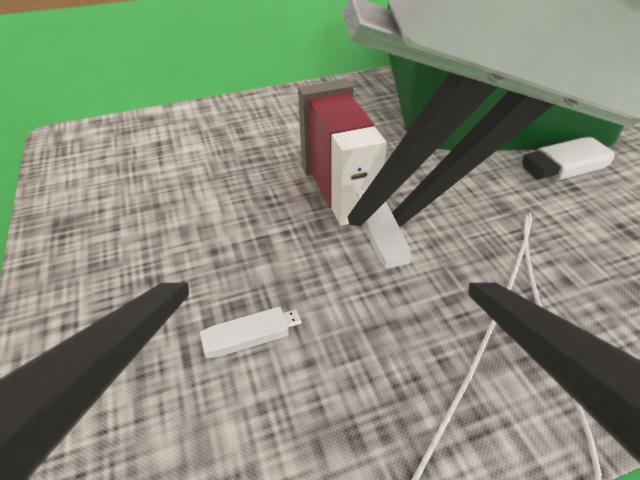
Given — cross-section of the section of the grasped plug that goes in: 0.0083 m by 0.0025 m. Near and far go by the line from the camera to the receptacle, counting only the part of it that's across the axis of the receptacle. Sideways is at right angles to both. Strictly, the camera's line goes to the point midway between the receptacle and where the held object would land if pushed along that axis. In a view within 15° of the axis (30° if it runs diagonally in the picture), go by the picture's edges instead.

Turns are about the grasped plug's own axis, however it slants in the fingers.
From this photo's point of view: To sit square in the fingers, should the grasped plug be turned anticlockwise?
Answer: no
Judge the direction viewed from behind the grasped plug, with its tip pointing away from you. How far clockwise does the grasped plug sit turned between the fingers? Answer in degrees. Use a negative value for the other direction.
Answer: -23
